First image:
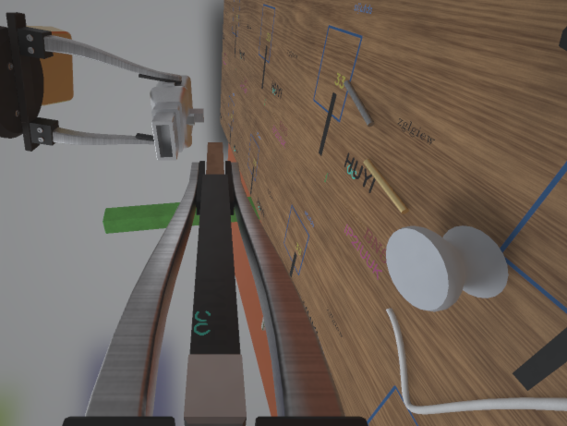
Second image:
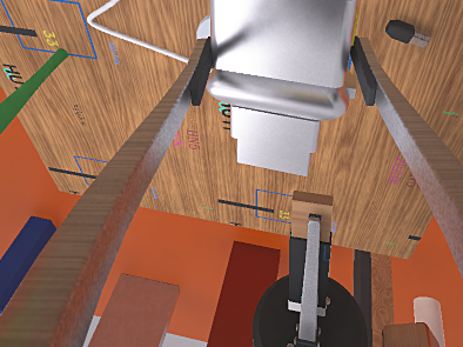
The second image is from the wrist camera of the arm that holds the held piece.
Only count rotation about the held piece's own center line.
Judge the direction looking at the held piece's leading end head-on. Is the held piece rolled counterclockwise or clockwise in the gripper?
counterclockwise
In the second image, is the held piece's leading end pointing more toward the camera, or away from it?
away
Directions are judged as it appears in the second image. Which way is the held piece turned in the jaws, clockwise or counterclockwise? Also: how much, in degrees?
clockwise, 12°
